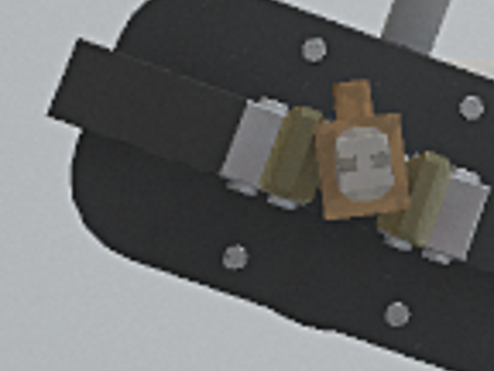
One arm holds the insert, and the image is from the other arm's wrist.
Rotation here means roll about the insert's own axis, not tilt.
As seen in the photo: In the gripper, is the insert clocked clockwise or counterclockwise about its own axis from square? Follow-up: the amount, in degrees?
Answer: 27° counterclockwise
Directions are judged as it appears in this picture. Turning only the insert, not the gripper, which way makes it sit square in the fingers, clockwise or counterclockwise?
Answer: Clockwise
